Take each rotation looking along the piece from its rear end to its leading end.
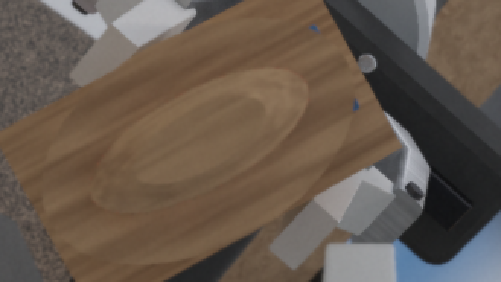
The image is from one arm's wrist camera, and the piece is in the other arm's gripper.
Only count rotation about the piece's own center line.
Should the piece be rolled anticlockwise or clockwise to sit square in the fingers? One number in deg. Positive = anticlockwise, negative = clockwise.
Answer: -20
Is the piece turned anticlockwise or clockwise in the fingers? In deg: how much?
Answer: Anticlockwise, 20 deg
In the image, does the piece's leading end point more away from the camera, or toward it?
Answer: Toward
